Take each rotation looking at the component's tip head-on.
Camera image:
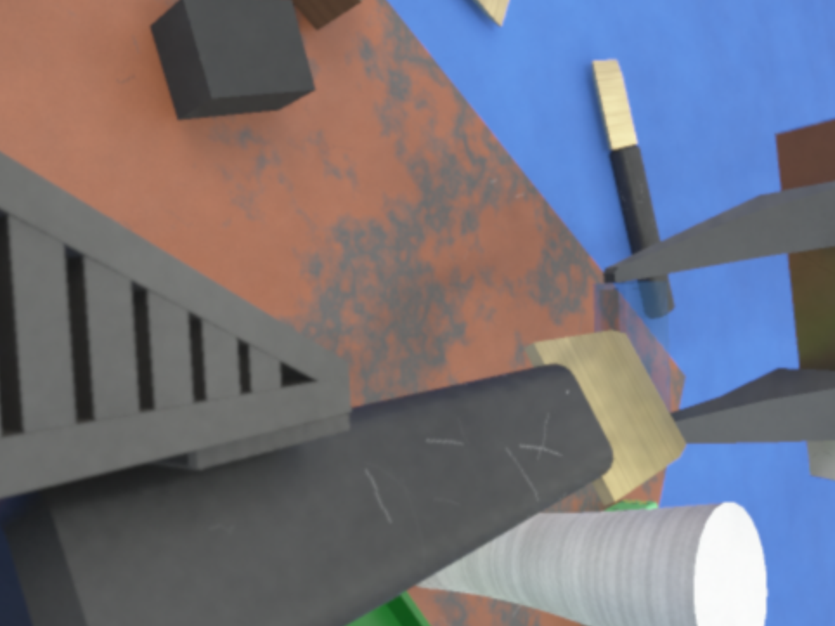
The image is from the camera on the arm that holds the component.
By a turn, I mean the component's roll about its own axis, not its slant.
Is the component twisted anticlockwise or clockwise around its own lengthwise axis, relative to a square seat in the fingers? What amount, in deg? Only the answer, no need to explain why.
27° clockwise
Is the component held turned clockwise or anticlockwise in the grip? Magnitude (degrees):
27° clockwise
